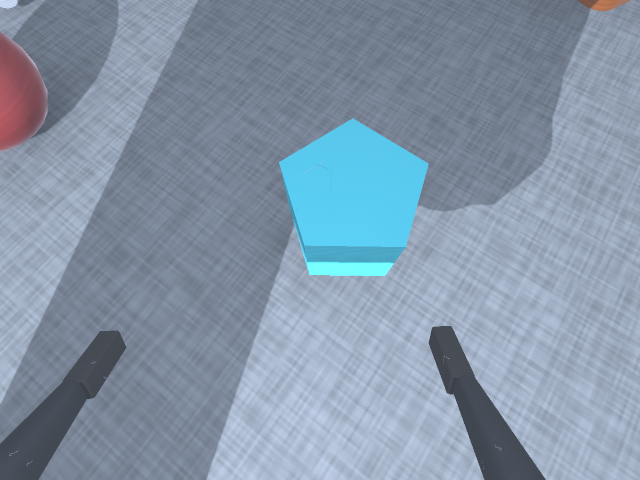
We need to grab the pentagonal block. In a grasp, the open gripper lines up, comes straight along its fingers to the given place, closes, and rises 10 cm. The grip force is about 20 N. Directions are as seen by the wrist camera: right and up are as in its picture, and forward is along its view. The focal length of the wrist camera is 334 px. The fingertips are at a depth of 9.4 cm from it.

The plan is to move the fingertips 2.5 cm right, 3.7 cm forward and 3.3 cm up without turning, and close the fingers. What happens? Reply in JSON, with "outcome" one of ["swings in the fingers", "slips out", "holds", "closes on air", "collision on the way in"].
{"outcome": "holds"}
